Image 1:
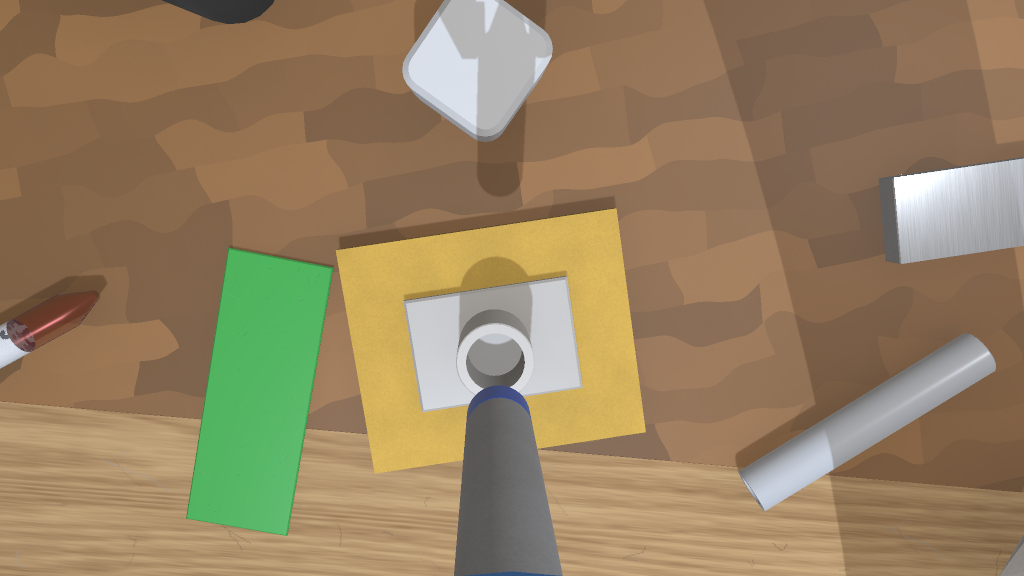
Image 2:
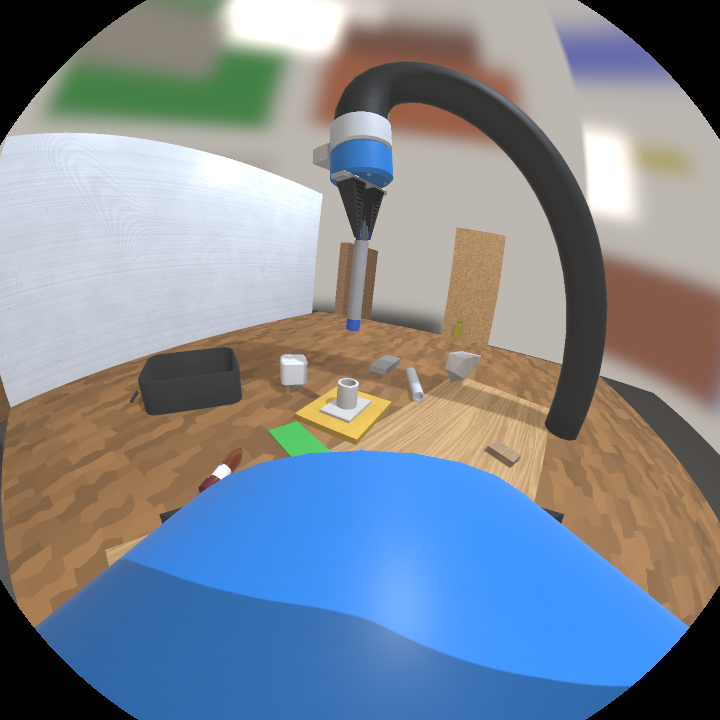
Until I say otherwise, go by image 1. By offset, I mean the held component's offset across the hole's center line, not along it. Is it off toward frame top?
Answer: Yes

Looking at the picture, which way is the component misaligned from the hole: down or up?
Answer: Up
